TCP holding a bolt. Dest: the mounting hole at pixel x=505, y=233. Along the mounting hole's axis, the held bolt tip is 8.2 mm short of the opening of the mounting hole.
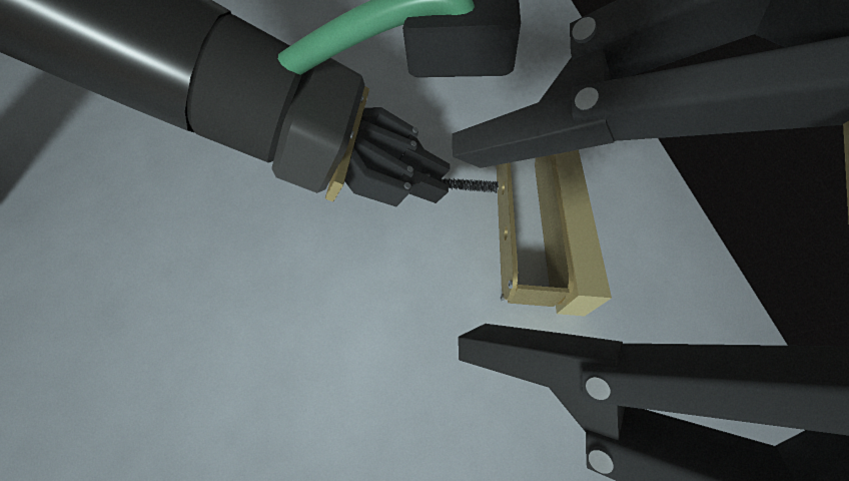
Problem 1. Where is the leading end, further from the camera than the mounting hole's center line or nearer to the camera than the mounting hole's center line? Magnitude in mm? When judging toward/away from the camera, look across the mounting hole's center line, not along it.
Hard to tell from this view: somewhere between 5.0 mm further and 20.0 mm further. I'd look again from closer, or from another side.

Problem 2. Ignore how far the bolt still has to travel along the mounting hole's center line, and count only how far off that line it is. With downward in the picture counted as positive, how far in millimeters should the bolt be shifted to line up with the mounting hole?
+35.6 mm

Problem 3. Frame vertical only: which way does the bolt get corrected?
Toward the bottom

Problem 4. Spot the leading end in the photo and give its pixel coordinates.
[497, 187]

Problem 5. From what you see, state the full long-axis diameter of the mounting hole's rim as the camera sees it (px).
14 px

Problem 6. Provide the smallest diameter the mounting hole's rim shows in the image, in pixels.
3 px

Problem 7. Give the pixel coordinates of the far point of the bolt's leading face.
[496, 187]

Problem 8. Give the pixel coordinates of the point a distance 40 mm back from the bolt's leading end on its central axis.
[447, 183]

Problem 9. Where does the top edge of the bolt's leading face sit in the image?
[498, 181]

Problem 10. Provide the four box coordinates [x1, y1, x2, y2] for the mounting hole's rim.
[504, 226, 507, 240]

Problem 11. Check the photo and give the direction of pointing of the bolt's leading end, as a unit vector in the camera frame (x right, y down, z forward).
[1.00, 0.08, -0.03]

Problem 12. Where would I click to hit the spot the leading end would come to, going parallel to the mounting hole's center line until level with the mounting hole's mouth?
[507, 188]

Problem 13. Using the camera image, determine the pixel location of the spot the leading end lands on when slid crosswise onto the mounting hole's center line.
[495, 232]

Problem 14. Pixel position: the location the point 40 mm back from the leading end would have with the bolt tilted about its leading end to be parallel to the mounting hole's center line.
[447, 183]

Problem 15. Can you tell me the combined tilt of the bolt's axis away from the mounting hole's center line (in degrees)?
0°
